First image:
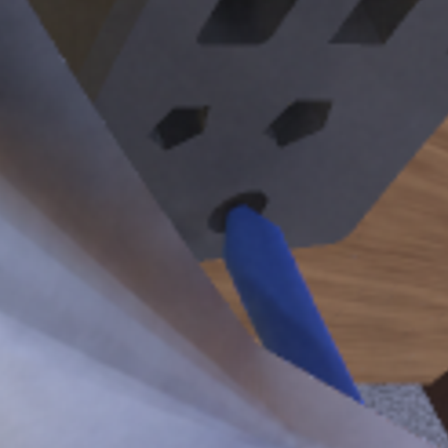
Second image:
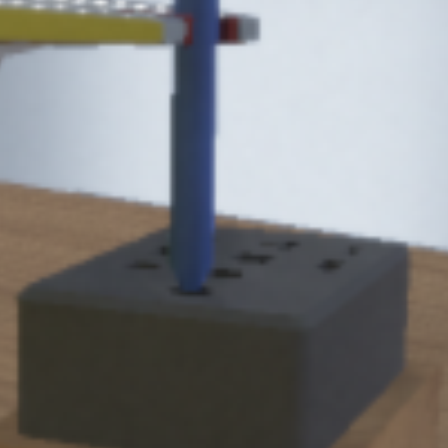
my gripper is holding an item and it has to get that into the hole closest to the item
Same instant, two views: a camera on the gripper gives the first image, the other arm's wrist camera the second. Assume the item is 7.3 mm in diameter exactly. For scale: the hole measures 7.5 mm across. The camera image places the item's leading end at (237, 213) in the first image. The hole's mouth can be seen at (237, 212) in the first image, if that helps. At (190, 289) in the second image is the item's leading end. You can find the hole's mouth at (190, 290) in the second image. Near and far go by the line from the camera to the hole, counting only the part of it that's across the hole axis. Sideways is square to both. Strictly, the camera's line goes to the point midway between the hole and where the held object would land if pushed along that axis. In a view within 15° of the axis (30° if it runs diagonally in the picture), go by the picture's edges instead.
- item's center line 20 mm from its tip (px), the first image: (306, 362)
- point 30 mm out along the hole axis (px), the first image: (346, 441)
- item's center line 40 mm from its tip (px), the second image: (195, 41)
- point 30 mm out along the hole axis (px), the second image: (194, 106)
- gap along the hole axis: 0.2 mm
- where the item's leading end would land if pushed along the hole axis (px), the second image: (190, 290)
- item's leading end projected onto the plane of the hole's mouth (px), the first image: (237, 212)
